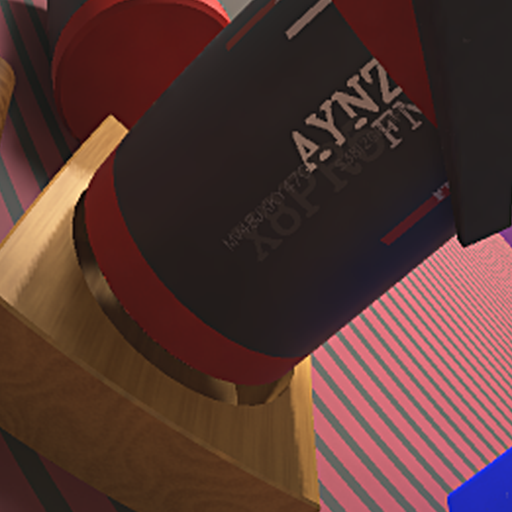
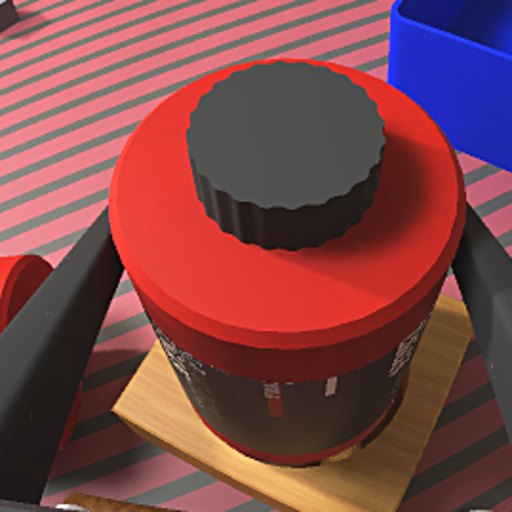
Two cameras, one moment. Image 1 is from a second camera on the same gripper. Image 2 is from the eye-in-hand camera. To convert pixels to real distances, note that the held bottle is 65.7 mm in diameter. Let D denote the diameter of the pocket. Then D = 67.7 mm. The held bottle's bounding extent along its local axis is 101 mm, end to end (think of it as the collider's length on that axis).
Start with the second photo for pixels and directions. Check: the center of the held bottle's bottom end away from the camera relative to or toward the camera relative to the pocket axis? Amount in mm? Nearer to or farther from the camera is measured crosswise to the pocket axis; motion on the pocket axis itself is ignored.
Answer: 0 mm
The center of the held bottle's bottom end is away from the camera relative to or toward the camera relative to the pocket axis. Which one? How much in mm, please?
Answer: 0 mm
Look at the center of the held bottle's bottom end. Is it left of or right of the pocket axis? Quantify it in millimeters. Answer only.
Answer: Left, 2 mm
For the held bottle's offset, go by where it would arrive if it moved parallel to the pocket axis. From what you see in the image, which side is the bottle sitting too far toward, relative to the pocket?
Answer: The left
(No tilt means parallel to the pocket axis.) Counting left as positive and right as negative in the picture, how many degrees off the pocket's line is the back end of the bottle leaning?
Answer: -3°
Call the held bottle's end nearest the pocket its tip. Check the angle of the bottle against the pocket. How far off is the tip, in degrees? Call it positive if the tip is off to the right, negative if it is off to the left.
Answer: -3°
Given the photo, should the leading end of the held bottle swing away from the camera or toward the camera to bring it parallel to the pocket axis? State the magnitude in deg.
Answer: Toward, 1°
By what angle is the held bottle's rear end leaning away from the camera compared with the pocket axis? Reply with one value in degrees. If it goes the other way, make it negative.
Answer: -1
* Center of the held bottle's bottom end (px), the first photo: [194, 268]
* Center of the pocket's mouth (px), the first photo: [190, 284]
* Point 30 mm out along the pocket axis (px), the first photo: [269, 201]
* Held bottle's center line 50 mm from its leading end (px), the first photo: [339, 131]
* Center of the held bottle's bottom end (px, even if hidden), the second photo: [291, 358]
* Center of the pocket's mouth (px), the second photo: [298, 359]
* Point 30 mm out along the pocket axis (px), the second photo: [291, 317]
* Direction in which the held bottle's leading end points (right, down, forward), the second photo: [0.00, 0.60, 0.80]
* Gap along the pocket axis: 3 mm
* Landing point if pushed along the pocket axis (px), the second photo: [292, 362]
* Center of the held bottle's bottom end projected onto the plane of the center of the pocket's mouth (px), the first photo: [186, 277]
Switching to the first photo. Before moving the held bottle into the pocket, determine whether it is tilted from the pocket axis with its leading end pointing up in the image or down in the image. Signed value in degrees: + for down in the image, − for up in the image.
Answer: -2
